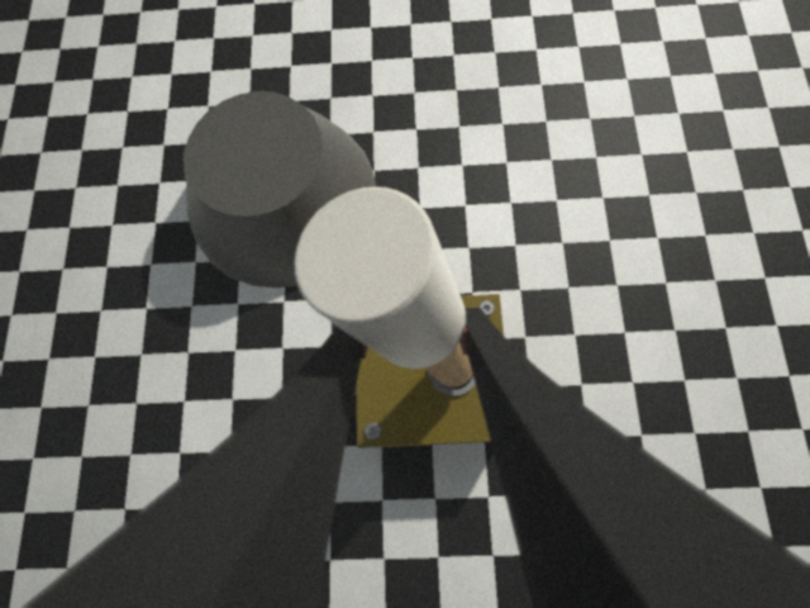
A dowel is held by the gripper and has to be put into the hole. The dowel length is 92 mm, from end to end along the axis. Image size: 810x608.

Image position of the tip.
(453, 365)

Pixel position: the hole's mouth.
(453, 369)

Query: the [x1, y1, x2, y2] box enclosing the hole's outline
[433, 349, 474, 390]

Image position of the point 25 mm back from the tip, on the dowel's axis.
(440, 349)

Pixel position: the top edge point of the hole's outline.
(452, 349)

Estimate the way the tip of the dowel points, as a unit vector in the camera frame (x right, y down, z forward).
[0.24, 0.30, 0.93]

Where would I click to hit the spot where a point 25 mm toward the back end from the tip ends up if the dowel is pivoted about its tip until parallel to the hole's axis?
(458, 354)

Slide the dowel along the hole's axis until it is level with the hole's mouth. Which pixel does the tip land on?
(452, 368)

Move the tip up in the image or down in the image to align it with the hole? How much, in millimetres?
Down, 0.4 mm

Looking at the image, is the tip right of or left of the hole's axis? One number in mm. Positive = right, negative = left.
-0.5

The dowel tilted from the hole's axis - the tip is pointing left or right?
Right

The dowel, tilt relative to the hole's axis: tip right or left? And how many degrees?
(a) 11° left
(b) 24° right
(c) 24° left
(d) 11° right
d

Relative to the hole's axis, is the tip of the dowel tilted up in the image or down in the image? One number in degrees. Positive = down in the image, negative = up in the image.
3

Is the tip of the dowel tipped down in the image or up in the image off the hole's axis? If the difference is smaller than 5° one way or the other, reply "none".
none

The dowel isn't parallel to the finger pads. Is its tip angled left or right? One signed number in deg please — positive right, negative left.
12
